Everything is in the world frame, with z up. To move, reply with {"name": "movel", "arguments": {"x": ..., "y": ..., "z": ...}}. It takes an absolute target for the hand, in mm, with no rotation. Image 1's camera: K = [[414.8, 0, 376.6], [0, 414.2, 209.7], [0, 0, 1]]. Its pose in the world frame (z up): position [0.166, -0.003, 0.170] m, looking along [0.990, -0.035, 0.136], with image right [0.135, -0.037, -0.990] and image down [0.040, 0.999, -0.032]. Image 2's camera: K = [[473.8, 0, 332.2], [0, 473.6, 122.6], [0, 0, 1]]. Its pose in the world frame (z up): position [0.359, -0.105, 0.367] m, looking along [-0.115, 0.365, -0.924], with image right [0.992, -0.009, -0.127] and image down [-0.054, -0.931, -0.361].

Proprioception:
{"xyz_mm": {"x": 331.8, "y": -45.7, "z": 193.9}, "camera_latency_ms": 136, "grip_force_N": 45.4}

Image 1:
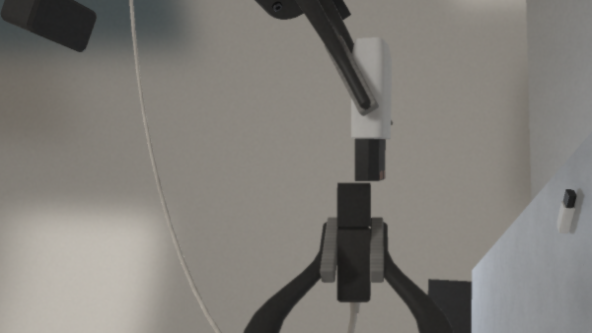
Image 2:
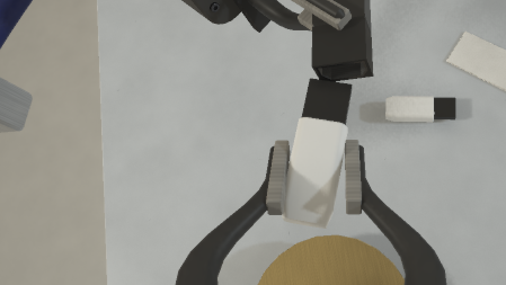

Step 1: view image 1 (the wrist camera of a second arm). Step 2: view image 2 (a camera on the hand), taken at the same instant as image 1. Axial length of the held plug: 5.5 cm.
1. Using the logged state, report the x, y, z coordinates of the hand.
{"x": 331.8, "y": -45.7, "z": 193.9}
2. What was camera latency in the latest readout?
136 ms
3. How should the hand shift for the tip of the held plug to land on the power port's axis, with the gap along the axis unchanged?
{"name": "movel", "arguments": {"x": 337.4, "y": -45.4, "z": 201.8}}
